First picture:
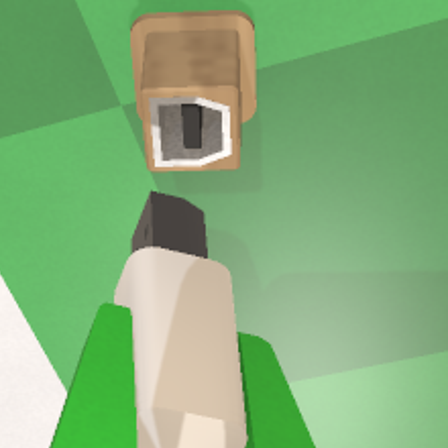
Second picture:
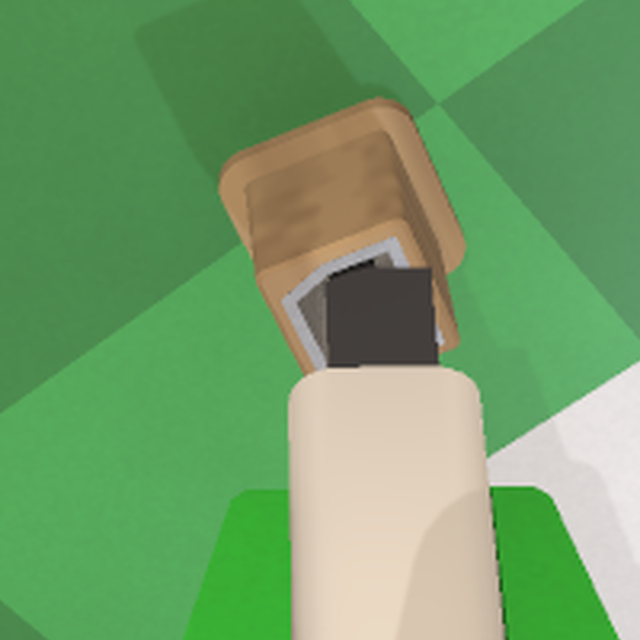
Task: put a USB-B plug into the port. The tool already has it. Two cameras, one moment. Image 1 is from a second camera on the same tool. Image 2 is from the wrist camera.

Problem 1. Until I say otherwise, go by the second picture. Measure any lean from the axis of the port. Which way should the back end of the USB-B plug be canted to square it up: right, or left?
It should be canted right.
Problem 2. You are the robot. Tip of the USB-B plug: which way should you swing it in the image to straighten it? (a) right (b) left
b
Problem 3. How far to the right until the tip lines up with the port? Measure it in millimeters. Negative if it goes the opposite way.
-1.3
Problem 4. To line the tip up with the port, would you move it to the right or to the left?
left
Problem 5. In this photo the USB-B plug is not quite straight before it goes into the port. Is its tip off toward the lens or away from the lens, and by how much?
Toward the lens, 3°
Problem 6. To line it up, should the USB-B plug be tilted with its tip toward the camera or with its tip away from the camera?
Tilt it 3° with its tip away from the camera.
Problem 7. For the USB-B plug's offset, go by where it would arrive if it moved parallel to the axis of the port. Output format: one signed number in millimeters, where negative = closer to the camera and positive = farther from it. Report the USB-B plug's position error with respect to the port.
-6.7
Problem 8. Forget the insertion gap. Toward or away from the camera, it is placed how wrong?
Too much toward the camera
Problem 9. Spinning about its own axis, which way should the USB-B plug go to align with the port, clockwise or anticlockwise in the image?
It should go anticlockwise.
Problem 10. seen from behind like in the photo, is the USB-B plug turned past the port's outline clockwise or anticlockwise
clockwise
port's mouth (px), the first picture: x=191, y=131
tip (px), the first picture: x=168, y=221
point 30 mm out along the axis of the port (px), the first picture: x=182, y=294
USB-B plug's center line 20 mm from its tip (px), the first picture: x=174, y=329
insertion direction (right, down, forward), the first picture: [0.06, -0.72, 0.69]
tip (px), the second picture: x=377, y=311
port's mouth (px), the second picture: x=359, y=313
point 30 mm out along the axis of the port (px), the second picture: x=402, y=573
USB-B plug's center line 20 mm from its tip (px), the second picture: x=388, y=503
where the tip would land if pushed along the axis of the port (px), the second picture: x=363, y=235
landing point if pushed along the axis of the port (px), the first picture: x=171, y=172
